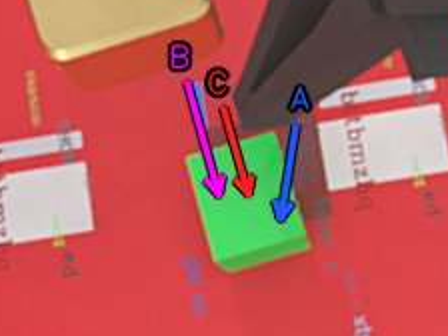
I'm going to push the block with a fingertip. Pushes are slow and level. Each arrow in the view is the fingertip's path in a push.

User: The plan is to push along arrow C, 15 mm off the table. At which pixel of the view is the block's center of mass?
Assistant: (250, 204)

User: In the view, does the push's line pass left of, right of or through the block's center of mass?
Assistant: Through it

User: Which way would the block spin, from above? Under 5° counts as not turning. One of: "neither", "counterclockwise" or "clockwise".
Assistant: neither
